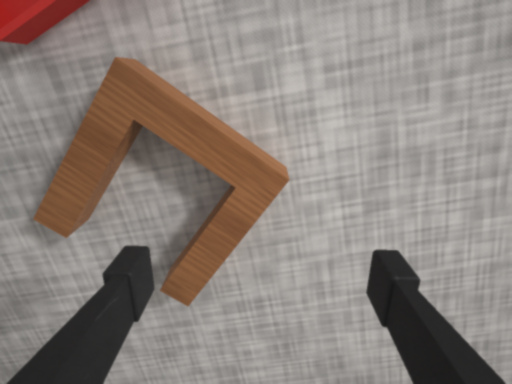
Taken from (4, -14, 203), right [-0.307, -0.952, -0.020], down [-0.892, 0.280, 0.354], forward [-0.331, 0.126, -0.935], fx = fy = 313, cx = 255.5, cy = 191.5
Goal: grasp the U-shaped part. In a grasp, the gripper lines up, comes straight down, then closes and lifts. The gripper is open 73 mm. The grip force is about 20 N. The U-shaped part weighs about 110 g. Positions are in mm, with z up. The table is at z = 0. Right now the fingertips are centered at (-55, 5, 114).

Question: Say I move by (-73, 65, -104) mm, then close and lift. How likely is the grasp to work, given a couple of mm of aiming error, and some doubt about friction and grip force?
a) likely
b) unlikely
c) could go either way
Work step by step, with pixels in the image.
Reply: Open fingertips: (160, 287) and (256, 289)
Their height above the table: 10 mm
Way in: clear.
The fingers overlap it by 18 mm from their tips.
They meet a corner or a slope.
That's too steep for friction to hold.
Answer: b

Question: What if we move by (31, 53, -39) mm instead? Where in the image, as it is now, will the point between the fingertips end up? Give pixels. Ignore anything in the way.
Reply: (125, 191)

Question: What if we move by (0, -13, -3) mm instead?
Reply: (297, 255)

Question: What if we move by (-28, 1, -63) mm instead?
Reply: (274, 245)
